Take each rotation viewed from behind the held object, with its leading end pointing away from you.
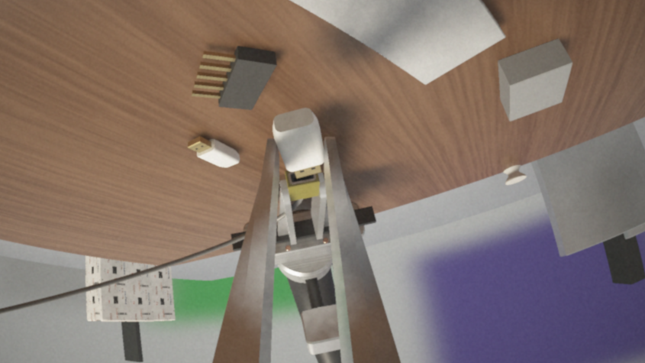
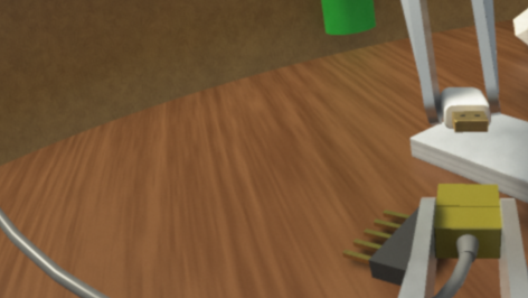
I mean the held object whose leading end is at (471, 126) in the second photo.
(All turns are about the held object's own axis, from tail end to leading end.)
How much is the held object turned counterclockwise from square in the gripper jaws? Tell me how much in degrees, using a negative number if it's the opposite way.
11
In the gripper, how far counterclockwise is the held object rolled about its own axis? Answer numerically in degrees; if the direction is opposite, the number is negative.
11
